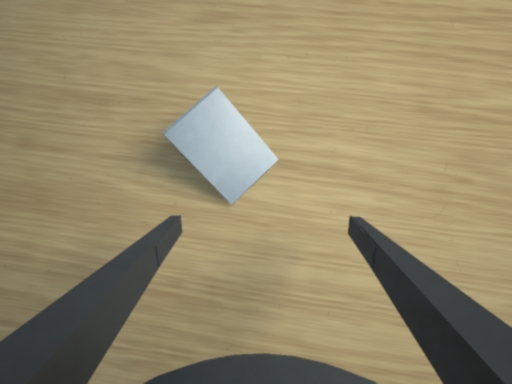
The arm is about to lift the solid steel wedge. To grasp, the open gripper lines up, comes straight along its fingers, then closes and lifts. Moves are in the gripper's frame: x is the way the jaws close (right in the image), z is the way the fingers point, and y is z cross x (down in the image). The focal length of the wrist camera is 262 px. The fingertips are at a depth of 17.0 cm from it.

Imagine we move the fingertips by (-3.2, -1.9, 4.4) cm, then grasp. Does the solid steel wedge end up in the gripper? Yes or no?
No

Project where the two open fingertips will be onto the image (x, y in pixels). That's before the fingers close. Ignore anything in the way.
(156, 178) and (292, 178)

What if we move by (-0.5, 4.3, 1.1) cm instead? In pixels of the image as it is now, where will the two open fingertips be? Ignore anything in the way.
(184, 270) and (330, 272)
